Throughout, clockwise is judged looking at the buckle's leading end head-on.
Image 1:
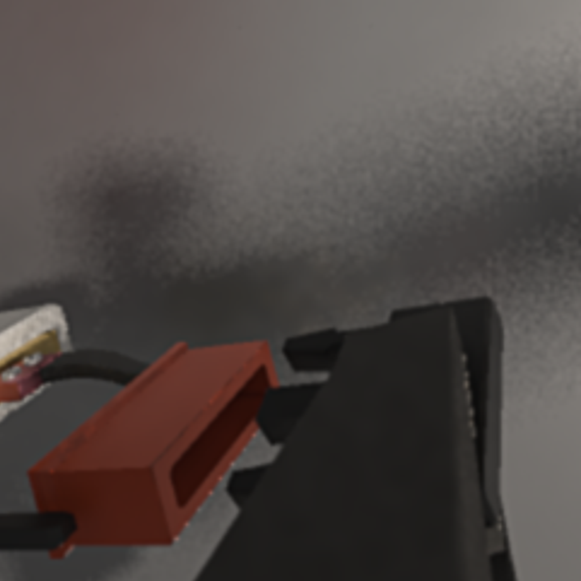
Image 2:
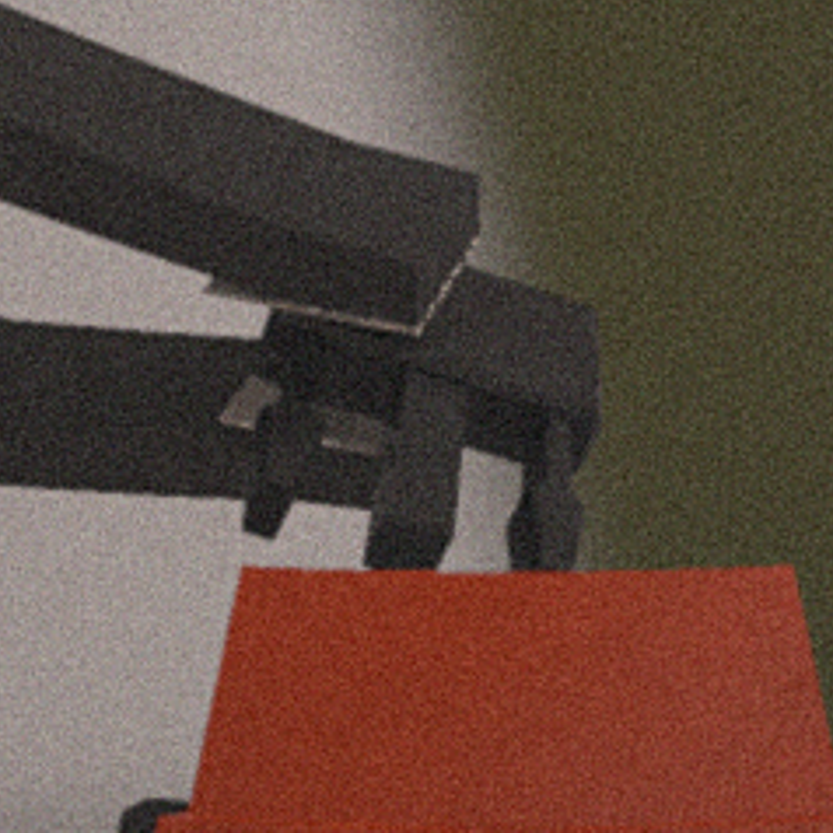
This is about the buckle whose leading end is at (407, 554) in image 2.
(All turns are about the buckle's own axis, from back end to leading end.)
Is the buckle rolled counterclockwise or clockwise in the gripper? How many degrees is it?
clockwise, 21°
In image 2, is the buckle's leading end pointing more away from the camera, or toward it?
toward
